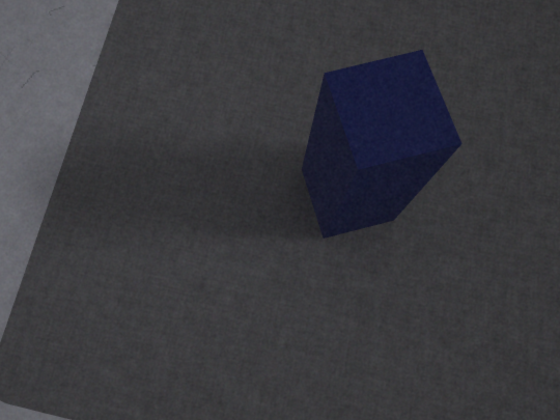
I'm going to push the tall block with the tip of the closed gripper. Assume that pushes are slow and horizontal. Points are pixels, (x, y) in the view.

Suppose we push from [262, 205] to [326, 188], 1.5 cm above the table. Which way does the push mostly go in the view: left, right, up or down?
right

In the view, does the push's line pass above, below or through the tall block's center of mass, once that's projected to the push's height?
Through it

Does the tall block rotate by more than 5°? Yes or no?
No
